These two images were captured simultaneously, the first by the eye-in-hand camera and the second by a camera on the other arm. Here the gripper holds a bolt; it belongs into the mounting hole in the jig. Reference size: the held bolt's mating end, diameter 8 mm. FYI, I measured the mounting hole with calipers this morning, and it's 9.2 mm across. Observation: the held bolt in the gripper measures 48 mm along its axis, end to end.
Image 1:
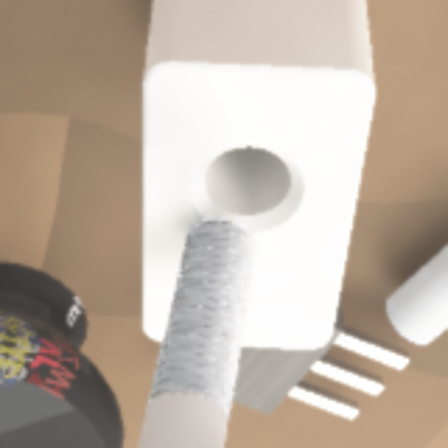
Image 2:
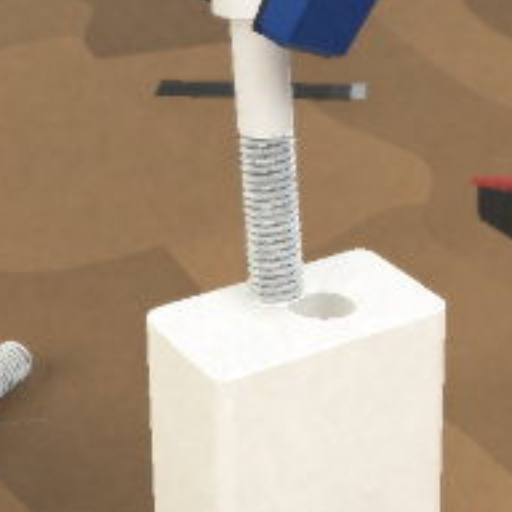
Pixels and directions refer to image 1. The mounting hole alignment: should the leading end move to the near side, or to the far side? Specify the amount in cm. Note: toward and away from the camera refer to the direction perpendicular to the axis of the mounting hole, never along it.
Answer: Near side, 0.63 cm

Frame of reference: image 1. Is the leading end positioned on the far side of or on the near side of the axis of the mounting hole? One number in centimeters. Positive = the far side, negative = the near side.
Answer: 0.63

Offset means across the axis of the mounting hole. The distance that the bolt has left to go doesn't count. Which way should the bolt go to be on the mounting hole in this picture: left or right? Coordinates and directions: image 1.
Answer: right

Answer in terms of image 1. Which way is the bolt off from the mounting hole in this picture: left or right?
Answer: left

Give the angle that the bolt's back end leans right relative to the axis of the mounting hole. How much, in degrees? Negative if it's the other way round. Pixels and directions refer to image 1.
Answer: -6

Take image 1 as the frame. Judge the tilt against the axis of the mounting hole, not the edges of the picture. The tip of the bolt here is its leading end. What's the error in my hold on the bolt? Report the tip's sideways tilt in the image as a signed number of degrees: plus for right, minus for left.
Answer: 6°
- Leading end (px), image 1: (221, 242)
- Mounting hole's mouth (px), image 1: (247, 190)
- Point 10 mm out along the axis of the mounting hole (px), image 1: (246, 254)
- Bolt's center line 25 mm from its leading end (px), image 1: (186, 417)
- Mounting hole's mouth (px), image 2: (323, 298)
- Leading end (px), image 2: (277, 296)
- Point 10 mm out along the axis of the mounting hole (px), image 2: (323, 236)
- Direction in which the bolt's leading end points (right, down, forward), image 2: [0.06, 0.97, 0.25]
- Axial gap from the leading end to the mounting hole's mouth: 0.12 cm
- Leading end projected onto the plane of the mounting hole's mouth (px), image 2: (277, 304)
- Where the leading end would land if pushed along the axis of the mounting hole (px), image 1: (222, 235)
